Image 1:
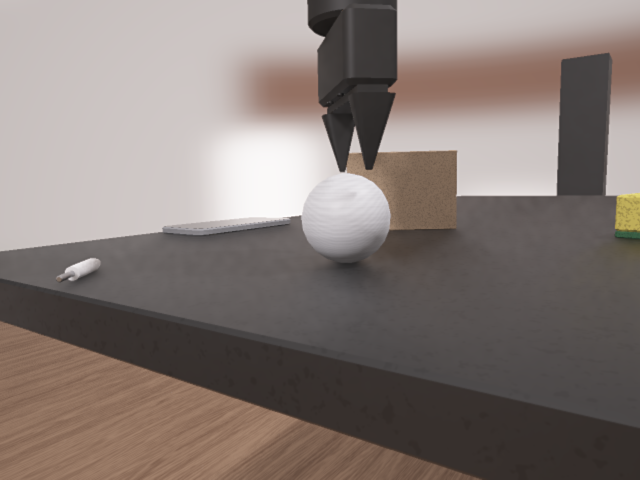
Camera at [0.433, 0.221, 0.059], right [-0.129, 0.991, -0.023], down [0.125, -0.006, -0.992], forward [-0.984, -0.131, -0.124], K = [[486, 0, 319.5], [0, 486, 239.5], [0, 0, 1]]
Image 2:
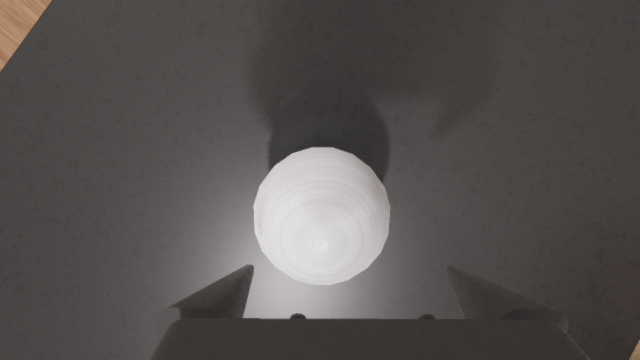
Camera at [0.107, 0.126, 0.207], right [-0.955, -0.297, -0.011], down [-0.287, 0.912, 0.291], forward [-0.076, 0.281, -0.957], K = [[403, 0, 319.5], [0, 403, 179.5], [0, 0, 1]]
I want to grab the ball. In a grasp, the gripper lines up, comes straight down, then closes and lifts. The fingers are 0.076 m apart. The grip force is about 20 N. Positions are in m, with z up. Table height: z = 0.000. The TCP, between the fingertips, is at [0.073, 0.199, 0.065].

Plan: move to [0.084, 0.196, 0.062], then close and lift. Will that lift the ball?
No.

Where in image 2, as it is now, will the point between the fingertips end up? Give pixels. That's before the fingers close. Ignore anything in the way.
[326, 251]

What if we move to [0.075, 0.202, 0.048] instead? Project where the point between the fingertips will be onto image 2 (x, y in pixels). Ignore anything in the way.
[341, 253]

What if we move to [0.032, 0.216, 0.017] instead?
[408, 271]

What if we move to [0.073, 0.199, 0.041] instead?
[346, 242]

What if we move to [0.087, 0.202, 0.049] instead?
[316, 248]
